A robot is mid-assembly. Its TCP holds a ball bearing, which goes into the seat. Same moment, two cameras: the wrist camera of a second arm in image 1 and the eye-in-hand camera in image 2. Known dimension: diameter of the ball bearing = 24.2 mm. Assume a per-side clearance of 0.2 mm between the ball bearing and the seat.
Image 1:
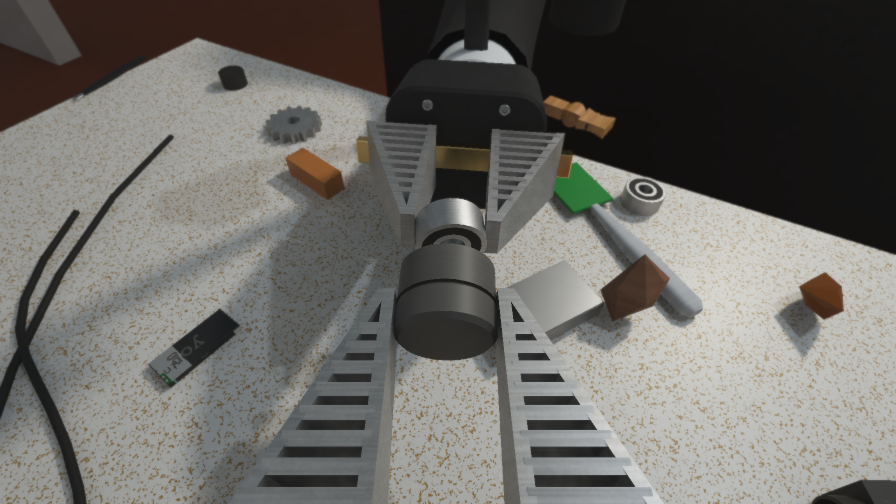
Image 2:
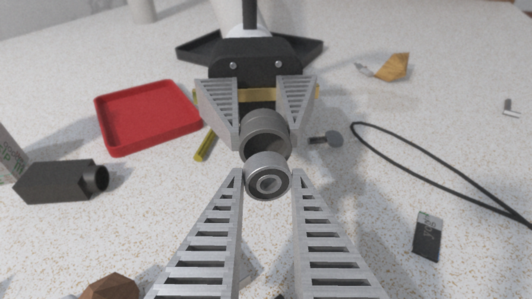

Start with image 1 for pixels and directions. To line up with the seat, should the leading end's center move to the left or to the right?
left

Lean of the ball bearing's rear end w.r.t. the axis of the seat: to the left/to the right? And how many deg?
left, 6°

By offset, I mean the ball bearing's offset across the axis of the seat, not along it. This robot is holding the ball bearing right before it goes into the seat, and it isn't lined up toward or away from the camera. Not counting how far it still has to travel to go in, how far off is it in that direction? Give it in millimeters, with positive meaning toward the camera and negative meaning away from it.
-3.0 mm

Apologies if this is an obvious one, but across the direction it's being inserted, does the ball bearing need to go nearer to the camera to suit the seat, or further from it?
nearer
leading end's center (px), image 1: [451, 246]
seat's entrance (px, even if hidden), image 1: [447, 271]
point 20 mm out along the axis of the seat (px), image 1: [449, 223]
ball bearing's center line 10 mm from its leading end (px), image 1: [449, 224]
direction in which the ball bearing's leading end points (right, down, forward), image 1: [0.07, 0.79, -0.61]
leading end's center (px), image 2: [265, 169]
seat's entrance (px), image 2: [265, 151]
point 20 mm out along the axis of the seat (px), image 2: [268, 175]
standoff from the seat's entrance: 12.0 mm
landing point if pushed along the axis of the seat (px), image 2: [263, 155]
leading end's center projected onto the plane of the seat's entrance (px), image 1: [450, 276]
